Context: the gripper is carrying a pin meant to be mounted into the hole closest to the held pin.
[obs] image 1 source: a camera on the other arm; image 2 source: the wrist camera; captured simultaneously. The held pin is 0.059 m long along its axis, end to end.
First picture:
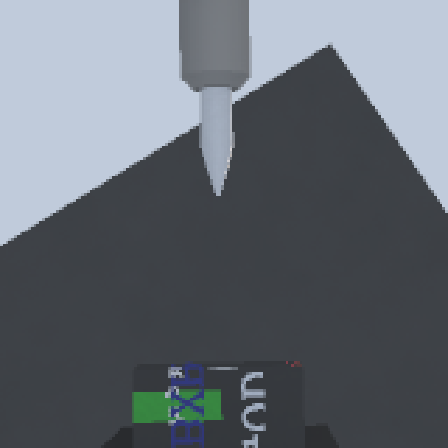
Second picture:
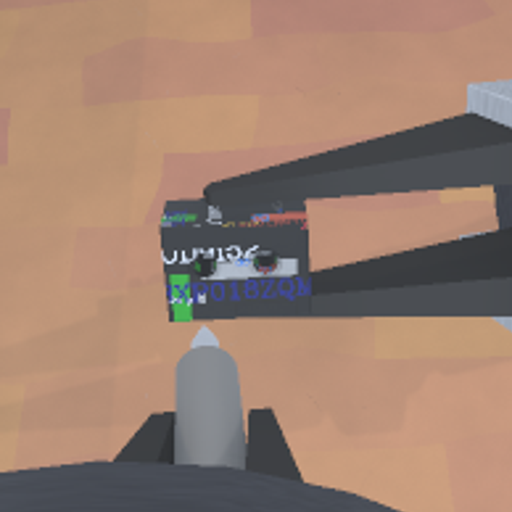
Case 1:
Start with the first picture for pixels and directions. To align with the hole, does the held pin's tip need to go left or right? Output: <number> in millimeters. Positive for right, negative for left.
1.7
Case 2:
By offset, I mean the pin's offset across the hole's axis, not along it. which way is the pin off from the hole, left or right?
left
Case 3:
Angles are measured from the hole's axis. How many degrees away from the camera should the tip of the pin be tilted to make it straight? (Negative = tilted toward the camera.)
-4°
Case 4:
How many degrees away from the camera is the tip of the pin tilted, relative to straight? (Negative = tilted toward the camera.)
4°
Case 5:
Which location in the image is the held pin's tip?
[218, 195]
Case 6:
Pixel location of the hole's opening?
[232, 362]
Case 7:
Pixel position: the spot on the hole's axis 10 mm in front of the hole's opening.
[230, 298]
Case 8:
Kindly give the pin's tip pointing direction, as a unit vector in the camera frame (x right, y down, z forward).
[0.02, 1.00, -0.07]
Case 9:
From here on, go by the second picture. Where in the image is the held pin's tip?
[204, 327]
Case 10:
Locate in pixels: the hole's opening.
[204, 267]
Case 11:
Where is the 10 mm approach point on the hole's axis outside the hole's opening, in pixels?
[202, 286]
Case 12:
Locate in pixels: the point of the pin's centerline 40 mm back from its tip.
[209, 437]
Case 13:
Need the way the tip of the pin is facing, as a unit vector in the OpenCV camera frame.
[-0.06, -0.35, 0.94]
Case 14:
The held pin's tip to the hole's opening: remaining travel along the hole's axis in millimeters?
26.3 mm
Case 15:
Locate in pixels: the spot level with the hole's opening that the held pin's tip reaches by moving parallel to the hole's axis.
[209, 274]
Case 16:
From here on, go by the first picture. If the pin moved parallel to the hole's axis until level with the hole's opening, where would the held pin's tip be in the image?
[220, 363]
